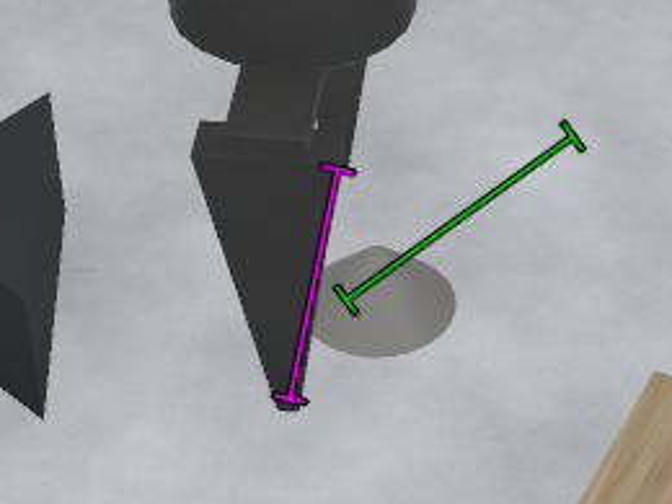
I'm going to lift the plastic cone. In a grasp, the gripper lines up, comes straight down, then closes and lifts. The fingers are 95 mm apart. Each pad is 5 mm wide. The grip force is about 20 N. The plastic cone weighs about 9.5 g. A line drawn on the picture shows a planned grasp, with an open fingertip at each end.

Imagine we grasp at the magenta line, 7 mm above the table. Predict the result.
The fingers miss it, and close on air.
